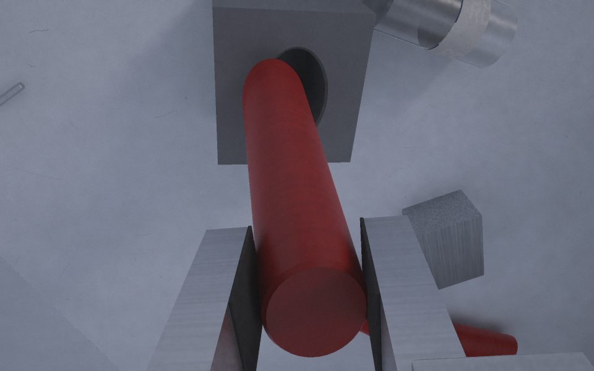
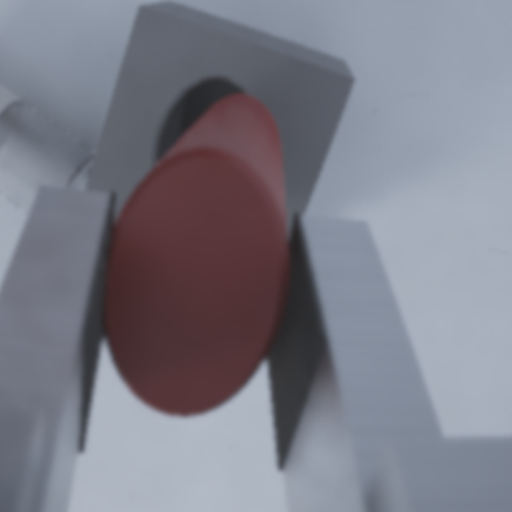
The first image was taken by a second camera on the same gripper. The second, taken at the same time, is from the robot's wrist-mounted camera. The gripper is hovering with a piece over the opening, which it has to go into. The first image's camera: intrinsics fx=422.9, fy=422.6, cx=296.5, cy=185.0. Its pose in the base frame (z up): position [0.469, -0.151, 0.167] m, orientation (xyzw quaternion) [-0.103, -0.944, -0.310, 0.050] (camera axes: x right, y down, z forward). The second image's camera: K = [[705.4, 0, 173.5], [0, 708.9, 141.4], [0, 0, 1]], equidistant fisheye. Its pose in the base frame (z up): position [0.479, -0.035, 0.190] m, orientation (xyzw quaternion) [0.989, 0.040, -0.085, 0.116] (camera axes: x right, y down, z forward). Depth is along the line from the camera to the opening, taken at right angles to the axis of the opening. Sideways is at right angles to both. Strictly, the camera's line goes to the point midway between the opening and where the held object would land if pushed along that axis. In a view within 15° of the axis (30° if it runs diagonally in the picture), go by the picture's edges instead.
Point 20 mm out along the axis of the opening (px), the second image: (192, 170)
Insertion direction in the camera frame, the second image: [0.18, -0.22, 0.96]
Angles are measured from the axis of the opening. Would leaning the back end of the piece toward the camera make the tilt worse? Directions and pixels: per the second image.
Yes
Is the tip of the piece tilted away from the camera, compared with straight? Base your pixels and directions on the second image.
Yes
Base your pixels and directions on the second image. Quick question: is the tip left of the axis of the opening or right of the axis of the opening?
Right
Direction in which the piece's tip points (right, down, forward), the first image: [-0.14, -0.65, 0.75]
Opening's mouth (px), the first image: (294, 98)
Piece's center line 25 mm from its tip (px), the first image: (282, 142)
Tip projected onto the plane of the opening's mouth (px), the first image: (272, 97)
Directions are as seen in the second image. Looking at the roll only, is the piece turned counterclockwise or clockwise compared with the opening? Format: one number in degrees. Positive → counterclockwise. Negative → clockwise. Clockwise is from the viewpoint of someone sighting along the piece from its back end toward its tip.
10
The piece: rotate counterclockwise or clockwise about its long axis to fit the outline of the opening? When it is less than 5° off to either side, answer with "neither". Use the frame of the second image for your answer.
Clockwise
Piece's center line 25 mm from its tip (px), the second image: (226, 188)
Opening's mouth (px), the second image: (204, 150)
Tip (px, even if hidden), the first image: (274, 104)
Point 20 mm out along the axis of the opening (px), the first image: (303, 121)
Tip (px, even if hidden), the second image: (233, 167)
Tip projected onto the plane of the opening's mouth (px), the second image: (235, 161)
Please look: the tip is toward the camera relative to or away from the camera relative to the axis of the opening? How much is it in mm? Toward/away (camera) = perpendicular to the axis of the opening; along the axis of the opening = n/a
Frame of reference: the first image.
3.1 mm toward
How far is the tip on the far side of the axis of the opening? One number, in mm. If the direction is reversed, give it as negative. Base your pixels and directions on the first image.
-3.1
